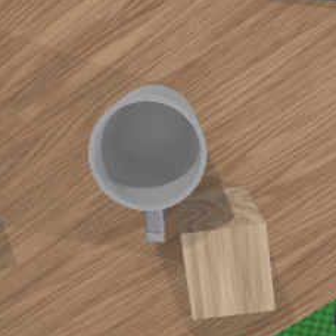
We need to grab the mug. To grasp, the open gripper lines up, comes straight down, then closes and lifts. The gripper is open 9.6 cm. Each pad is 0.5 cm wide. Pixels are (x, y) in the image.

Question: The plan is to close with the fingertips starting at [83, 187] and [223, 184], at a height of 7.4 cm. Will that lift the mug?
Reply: Yes
